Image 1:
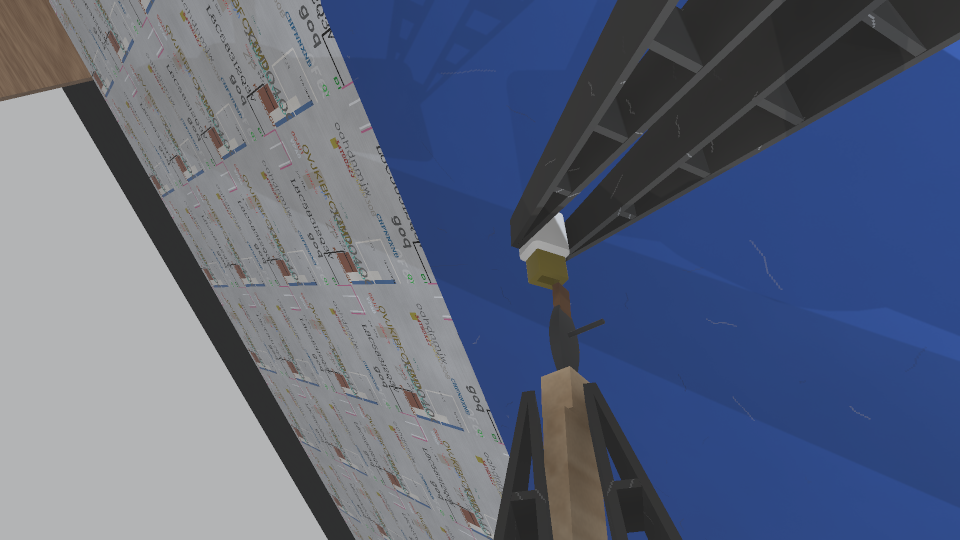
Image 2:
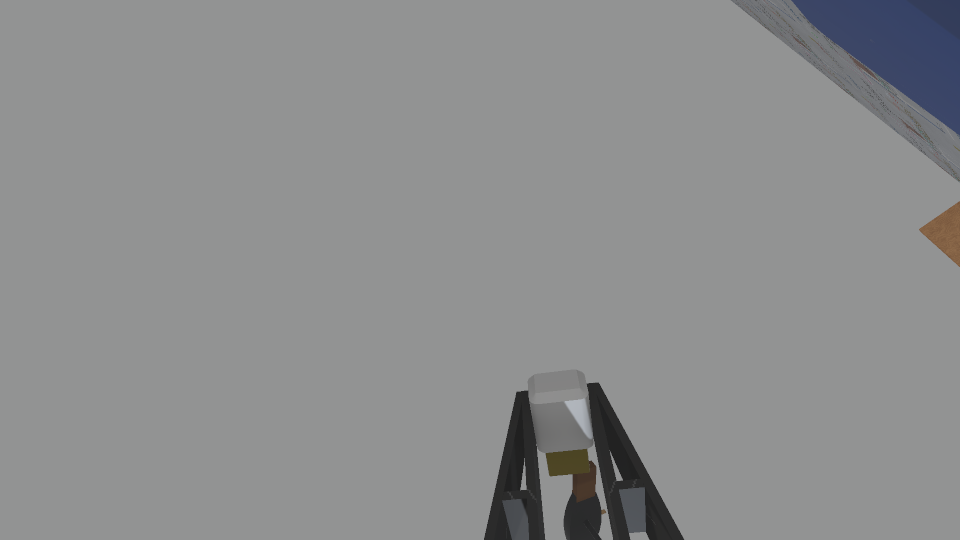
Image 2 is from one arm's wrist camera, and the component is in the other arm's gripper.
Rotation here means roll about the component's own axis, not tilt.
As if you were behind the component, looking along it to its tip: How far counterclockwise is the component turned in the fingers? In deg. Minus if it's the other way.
29
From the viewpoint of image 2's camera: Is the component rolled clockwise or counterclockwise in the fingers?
clockwise
